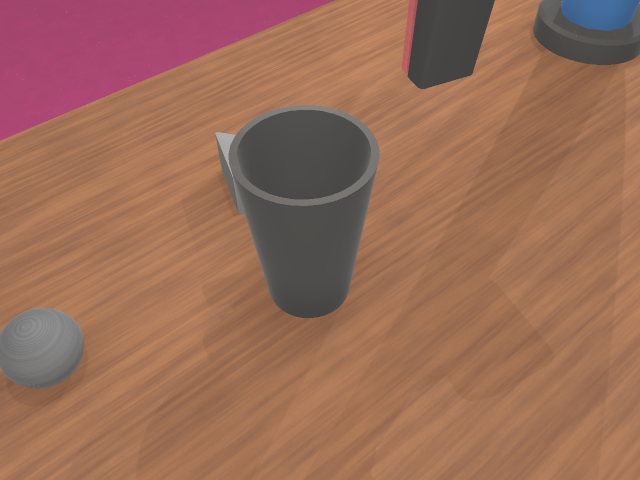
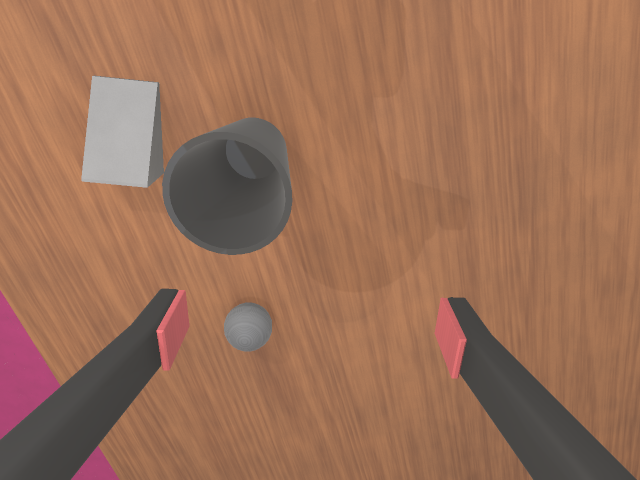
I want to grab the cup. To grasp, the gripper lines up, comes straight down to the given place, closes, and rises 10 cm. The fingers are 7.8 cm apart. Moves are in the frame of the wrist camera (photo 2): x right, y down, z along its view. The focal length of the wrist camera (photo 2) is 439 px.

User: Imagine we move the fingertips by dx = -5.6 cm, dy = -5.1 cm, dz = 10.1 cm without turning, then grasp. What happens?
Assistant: A finger hits the cup on the way in.
